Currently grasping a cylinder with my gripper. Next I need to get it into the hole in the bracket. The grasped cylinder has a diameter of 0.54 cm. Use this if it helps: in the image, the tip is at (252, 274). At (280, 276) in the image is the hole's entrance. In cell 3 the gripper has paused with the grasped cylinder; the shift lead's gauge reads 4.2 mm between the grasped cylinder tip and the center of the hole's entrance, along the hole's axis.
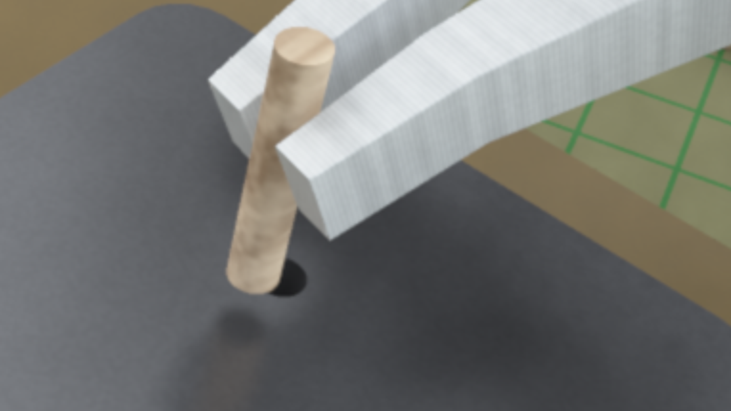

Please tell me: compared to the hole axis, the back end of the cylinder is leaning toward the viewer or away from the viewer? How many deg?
0°
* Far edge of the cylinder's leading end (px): (257, 255)
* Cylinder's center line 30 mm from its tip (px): (303, 48)
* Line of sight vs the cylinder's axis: 43°
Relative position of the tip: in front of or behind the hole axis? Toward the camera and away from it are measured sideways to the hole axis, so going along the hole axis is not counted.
In front
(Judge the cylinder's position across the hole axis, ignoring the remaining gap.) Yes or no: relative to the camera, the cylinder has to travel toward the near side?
No
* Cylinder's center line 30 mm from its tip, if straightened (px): (303, 48)
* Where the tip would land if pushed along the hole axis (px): (246, 301)
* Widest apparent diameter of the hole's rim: 56 px
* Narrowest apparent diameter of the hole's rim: 40 px
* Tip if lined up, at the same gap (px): (286, 249)
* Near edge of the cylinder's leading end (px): (248, 292)
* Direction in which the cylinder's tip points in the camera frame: [-0.03, 0.71, 0.71]
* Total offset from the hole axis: 5.3 mm
